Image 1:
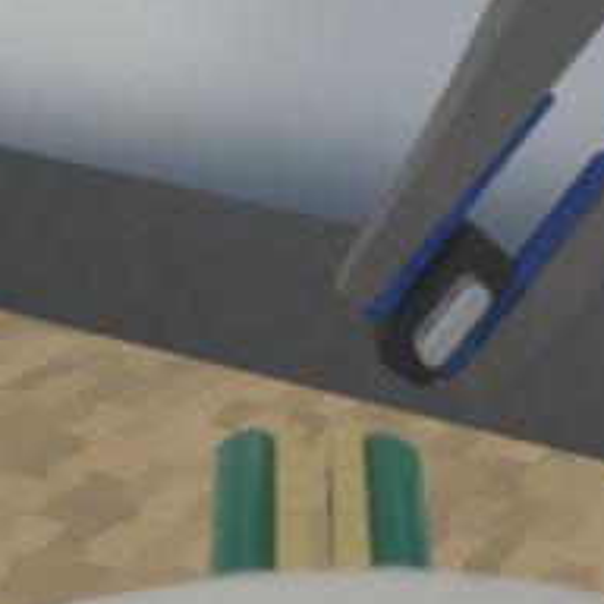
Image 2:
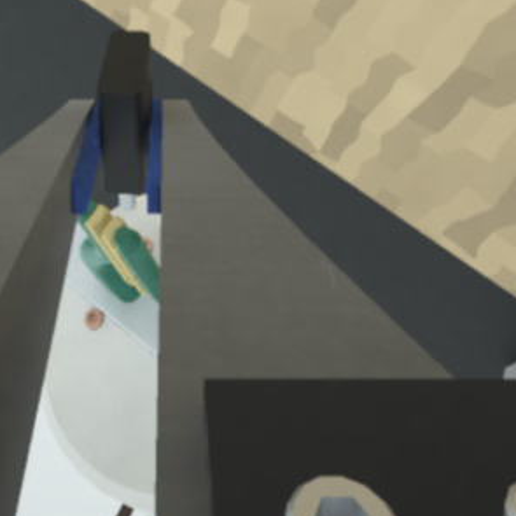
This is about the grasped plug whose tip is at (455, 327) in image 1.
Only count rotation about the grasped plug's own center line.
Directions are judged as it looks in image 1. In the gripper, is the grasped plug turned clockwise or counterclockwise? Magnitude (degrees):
counterclockwise, 4 degrees
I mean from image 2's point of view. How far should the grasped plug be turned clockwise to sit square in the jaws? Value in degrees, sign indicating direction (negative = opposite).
-4
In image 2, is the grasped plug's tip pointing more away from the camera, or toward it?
away
